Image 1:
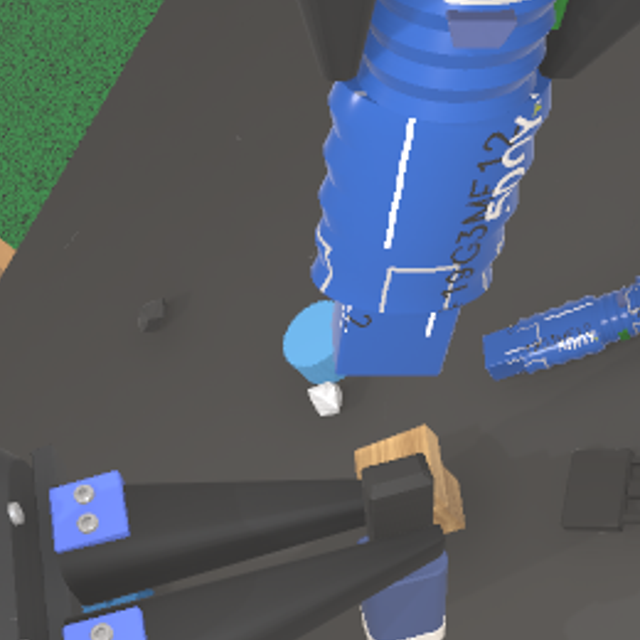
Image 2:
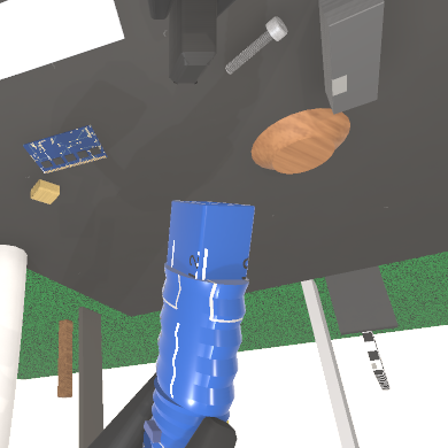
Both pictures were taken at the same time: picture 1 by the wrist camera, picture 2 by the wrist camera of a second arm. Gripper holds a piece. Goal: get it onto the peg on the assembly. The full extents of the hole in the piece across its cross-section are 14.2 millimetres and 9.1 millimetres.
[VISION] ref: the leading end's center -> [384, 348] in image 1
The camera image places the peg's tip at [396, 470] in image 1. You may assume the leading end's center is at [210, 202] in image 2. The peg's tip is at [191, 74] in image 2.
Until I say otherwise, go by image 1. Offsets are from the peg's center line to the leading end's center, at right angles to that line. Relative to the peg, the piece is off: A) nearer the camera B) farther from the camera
B
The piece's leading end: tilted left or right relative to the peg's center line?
left
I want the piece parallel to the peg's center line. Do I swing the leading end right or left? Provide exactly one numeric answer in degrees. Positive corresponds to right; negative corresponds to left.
10.7
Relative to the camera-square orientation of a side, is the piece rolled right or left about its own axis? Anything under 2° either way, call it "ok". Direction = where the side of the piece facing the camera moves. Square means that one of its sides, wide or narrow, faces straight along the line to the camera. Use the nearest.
right
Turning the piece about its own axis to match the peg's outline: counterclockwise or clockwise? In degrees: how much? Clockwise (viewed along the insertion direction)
counterclockwise, 11.0°
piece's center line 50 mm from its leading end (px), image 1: [449, 56]
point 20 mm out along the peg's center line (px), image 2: [191, 160]
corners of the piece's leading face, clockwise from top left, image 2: [170, 200], [215, 202], [257, 205], [204, 203]
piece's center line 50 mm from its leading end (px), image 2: [190, 396]
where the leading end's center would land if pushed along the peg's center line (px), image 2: [211, 74]
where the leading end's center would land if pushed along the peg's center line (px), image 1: [389, 452]
